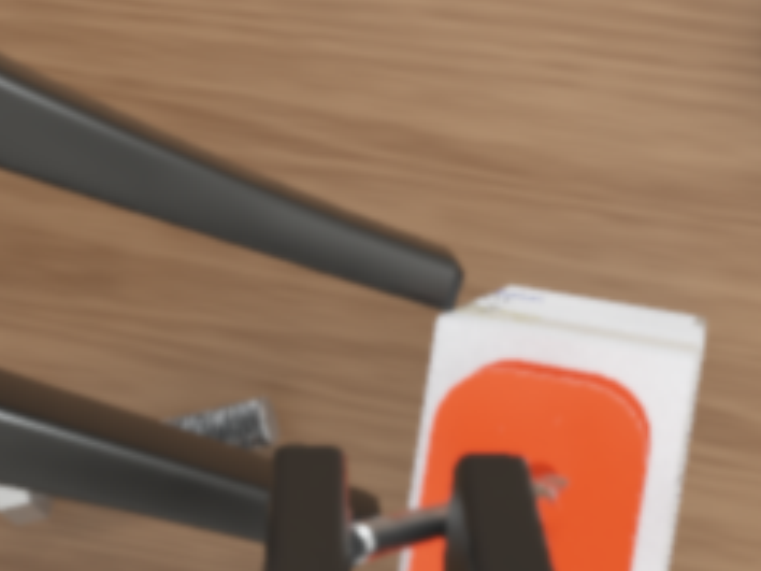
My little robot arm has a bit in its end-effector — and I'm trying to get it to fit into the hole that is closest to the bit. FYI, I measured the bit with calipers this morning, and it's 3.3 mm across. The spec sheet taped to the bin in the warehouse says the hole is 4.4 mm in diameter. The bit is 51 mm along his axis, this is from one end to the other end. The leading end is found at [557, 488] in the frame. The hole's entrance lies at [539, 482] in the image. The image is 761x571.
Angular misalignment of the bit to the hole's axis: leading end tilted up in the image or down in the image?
down
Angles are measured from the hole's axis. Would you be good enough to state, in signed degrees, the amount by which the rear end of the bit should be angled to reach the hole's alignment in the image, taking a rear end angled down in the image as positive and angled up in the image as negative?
+3°
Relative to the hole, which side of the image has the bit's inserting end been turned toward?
Right
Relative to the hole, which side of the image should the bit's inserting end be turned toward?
Left
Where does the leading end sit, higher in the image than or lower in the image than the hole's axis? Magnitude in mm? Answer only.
0.1 mm higher
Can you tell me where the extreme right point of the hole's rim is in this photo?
[559, 483]
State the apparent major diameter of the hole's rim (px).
41
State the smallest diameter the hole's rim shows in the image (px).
39
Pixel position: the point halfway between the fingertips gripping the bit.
[394, 510]
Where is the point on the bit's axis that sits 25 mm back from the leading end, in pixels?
[469, 512]
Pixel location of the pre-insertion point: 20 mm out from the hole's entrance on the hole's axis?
[517, 512]
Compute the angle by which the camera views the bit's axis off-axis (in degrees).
20
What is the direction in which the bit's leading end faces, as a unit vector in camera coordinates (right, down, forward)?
[0.45, 0.05, 0.89]
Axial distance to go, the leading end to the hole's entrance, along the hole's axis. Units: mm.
Unclear from nearly end-on: probably 0 to 19 mm. A look from the side would help.
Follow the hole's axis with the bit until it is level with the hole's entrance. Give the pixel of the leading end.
[561, 482]
